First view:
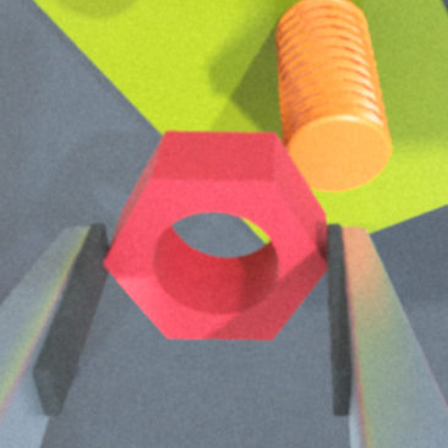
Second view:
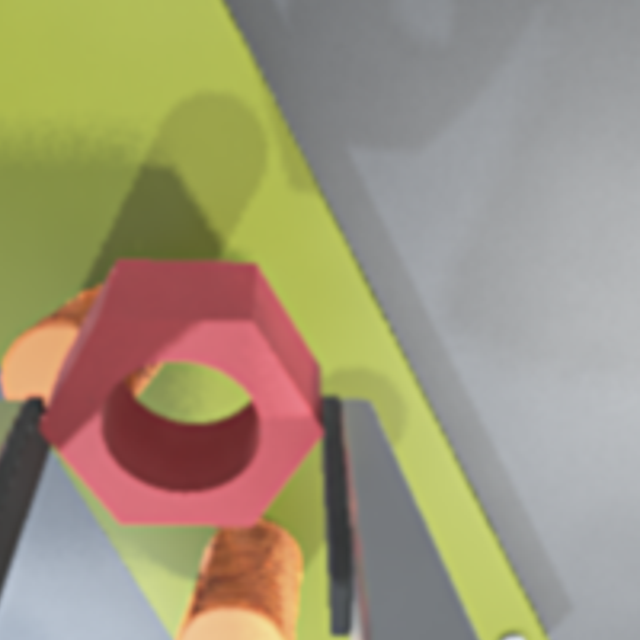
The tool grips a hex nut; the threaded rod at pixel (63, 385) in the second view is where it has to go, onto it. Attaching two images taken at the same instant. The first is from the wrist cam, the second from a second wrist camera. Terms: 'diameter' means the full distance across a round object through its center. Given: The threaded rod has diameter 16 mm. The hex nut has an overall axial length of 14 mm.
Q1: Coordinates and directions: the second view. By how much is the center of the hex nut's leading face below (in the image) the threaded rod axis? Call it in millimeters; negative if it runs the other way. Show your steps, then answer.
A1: Leading end at (191, 362), threaded rod at (63, 385)
Gap along the axis ≈ 5.3 mm
Pushed straight on, it lands at (198, 351)
Its miss has a component of 35.9 px up in the image
Scale that way ≈ 8.02 px/mm
Offset = 35.9 / 8.02 = 4.5 mm
So: -4.5
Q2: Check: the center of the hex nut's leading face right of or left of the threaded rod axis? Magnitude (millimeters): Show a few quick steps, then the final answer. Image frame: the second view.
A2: Leading end at (191, 362), threaded rod at (63, 385)
Gap along the axis ≈ 5.3 mm
Pushed straight on, it lands at (198, 351)
Its miss has a component of 137.6 px right
Scale that way ≈ 8.14 px/mm
Offset = 137.6 / 8.14 = 16.9 mm
So: 16.9 mm right
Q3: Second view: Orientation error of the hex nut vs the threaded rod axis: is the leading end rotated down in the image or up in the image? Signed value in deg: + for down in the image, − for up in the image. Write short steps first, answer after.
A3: Leading end at (191, 362)
10 mm back along its center line: (184, 411)
If it were straight, that would be at (176, 386)
The difference has a component of 26.3 px down in the image
At about 9.11 px/mm, that's 26.3 / 9.11 = 2.9 mm
Its back end leans asin(2.9 / 10) = 17° that way, so its leading end points up in the image
So: -17
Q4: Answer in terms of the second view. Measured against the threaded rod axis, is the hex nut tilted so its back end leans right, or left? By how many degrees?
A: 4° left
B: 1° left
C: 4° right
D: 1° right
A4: C
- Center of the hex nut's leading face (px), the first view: (224, 210)
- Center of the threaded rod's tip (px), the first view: (337, 157)
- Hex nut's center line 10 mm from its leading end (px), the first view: (218, 250)
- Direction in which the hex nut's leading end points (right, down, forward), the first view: [0.00, -0.59, 0.81]
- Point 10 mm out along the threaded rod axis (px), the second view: (38, 409)
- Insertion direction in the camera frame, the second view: [0.06, -0.33, 0.94]
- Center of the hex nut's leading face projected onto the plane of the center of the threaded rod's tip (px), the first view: (224, 184)
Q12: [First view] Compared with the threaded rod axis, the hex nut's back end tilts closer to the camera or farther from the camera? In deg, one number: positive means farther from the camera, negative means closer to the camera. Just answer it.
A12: -17
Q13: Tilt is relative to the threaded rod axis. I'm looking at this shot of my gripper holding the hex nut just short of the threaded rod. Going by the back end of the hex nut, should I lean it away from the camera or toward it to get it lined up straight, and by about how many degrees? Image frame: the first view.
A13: Away from the camera, 17°
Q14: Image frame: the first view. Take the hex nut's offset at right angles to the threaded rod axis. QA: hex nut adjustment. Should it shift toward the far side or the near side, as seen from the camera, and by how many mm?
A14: Near side, 4.0 mm
